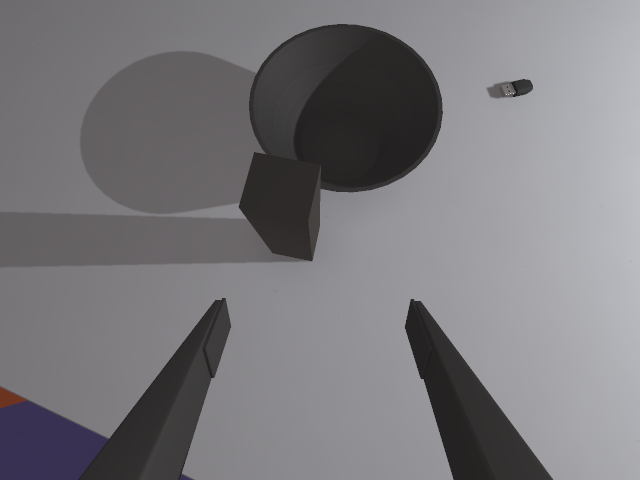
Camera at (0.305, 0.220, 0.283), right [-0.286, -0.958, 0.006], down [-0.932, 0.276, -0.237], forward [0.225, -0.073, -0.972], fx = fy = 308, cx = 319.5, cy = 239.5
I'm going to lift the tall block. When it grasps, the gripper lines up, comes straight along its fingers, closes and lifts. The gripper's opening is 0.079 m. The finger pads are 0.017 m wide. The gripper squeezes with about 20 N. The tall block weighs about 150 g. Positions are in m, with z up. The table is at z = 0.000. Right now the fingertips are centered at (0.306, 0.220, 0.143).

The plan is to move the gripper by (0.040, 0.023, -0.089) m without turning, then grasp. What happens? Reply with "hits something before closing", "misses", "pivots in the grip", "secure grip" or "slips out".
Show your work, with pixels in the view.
Open fingertips: (220, 269) and (326, 270)
Their height above the table: 0.054 m
Way in: clear.
Between the pads: nothing. They close 0.014 m short of it.
Answer: misses

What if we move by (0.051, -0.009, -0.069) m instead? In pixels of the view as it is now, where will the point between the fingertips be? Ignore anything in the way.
(309, 237)

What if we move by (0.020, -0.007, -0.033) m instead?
(319, 274)

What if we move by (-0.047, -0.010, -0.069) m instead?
(354, 381)

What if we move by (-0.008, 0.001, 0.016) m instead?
(322, 333)

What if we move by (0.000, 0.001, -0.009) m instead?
(316, 313)

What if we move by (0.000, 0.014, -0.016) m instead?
(291, 321)

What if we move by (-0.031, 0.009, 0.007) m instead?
(317, 395)
